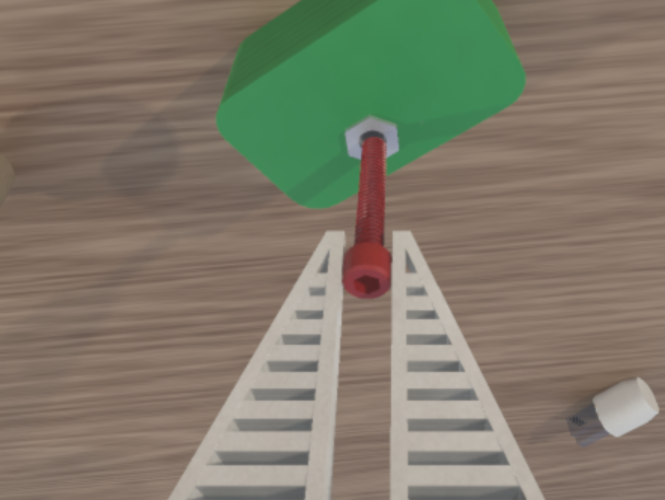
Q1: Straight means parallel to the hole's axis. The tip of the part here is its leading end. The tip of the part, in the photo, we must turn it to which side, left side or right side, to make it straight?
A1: left
